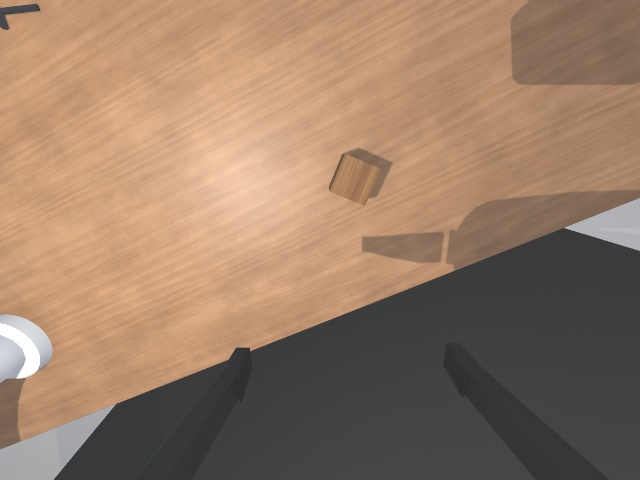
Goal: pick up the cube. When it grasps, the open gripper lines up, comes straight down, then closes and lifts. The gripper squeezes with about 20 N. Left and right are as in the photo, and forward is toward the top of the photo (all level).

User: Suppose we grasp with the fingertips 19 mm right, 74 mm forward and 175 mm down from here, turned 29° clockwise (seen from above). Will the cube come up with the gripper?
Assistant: Yes.
